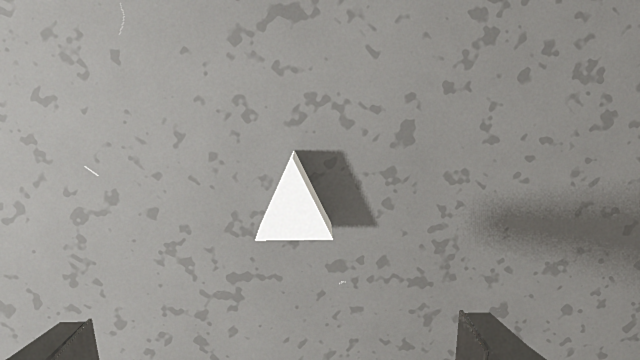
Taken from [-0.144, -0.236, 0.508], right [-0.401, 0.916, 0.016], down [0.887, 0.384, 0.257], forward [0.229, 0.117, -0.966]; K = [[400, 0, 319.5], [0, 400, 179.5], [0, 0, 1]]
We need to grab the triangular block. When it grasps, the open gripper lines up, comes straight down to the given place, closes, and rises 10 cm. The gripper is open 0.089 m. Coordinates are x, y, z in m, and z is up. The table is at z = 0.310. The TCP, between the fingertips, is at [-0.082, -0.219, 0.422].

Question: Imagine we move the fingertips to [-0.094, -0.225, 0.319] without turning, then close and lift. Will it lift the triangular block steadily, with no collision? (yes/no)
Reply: yes

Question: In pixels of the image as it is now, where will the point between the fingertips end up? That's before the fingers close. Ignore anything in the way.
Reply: [293, 181]

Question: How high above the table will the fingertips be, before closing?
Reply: 0.009 m

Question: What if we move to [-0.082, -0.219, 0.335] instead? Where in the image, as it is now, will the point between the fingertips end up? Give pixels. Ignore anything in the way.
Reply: [294, 218]
